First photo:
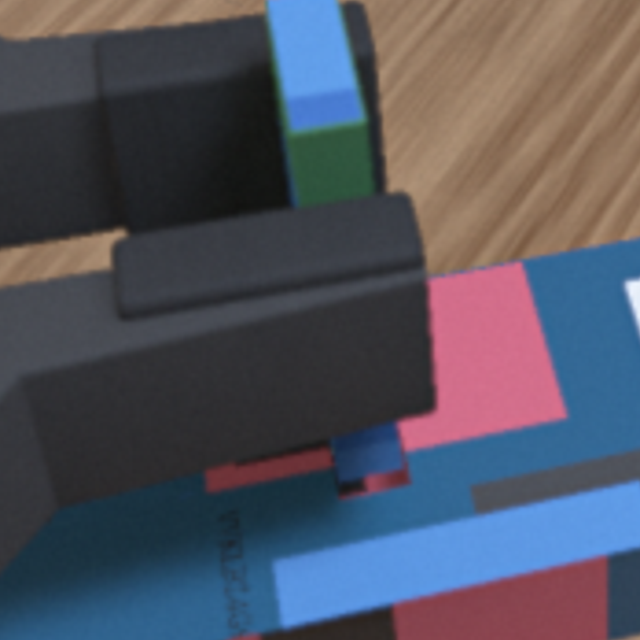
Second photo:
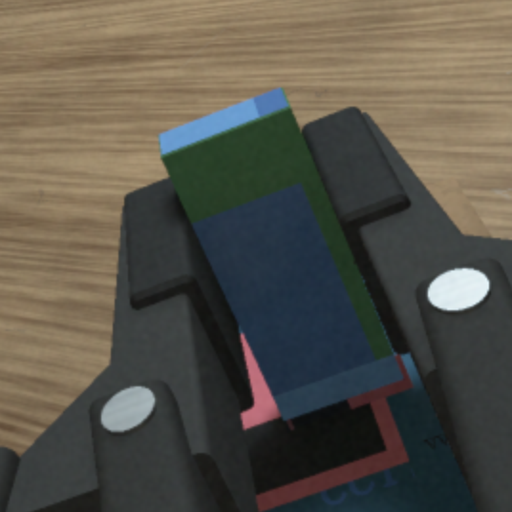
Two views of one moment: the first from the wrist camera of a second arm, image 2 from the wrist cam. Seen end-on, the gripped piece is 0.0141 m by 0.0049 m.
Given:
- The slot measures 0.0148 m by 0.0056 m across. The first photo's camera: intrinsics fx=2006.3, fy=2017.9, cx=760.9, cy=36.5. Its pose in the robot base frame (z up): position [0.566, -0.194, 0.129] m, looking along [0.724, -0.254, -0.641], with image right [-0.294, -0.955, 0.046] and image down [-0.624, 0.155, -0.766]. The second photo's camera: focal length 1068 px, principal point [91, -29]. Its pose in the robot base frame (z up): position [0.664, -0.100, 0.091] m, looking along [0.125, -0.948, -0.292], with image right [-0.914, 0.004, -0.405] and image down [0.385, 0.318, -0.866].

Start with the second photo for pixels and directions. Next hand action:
It's lined up and straight, so push it straight in.
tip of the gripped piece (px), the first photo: [357, 406]
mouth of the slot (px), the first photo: [360, 418]
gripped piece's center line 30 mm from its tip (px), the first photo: [322, 126]
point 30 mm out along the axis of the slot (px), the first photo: [325, 139]
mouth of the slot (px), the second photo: [344, 391]
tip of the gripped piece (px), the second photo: [339, 386]
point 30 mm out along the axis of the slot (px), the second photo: [248, 178]
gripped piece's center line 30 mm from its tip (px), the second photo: [243, 170]
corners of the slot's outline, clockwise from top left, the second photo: [279, 396], [399, 353], [413, 387], [287, 431]
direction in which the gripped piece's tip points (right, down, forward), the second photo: [0.40, 0.87, 0.29]
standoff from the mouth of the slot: 1.1 mm
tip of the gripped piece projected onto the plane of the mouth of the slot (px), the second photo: [342, 393]
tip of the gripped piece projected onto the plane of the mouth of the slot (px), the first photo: [358, 415]
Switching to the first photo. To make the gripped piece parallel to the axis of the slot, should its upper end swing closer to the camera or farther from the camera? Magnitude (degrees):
farther, 0.3°
